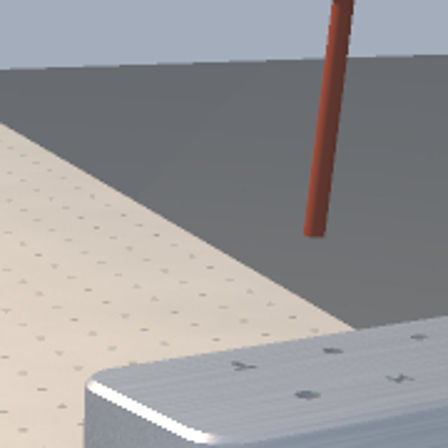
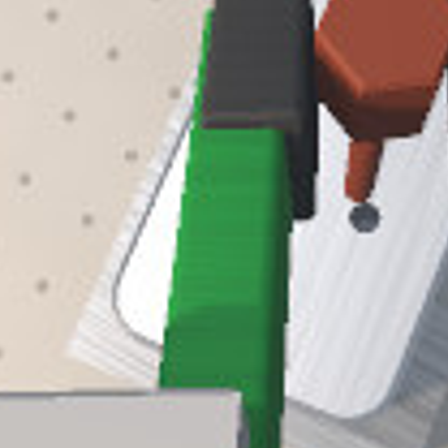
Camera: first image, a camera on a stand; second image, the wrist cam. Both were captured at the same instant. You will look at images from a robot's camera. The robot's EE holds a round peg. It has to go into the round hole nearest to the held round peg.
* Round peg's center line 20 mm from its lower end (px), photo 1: (326, 132)
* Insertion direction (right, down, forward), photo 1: [-0.04, 0.98, 0.18]
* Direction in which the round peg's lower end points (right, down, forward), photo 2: [-0.06, 0.24, 0.97]

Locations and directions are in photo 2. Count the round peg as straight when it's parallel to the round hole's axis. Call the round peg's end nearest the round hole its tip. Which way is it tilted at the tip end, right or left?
left
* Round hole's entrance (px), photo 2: (364, 217)
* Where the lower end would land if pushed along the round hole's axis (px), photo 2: (364, 217)
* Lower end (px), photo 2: (358, 188)
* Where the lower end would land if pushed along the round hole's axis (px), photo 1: (307, 394)

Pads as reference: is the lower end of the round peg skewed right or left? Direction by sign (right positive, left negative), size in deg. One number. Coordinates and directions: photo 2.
-4.1
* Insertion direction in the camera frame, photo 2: [0.01, 0.20, 0.98]
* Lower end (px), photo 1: (313, 235)
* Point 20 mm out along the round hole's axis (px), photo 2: (361, 200)

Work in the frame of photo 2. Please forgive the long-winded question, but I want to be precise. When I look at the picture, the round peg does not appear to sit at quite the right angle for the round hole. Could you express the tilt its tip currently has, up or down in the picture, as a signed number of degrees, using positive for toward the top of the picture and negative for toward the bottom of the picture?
-2.5°

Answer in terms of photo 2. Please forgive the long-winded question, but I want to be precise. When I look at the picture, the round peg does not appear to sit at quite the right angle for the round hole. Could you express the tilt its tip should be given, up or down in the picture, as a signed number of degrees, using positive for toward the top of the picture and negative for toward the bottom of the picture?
+2.5°
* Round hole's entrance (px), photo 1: (307, 394)

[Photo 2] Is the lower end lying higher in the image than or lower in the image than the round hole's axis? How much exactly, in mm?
0 mm
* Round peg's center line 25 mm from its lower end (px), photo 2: (367, 146)
